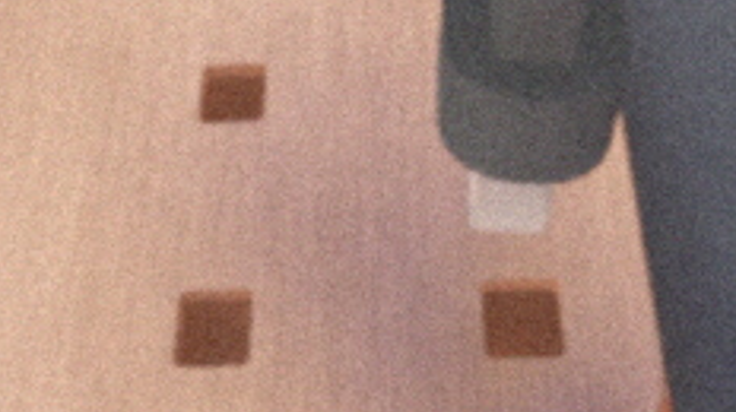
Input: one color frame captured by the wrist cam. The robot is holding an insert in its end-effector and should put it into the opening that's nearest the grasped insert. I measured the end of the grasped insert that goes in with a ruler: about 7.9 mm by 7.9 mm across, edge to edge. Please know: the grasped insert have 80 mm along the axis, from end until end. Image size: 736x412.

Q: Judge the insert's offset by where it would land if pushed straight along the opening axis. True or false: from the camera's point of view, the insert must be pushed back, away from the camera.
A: False
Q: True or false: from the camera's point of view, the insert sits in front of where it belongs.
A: False
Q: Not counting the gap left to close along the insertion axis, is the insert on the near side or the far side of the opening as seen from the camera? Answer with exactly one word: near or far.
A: far
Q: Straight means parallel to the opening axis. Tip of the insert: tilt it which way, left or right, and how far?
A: 6° to the right
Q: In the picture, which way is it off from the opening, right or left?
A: left
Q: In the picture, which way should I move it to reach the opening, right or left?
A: right
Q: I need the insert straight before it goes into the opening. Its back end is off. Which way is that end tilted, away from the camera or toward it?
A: Away from the camera.
